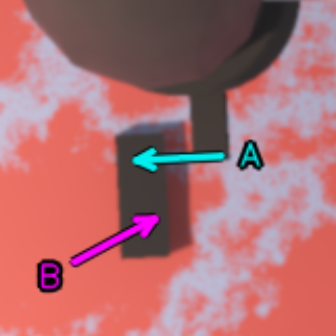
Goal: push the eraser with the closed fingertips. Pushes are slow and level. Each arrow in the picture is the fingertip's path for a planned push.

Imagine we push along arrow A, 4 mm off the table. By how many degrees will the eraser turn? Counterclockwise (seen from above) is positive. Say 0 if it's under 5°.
36
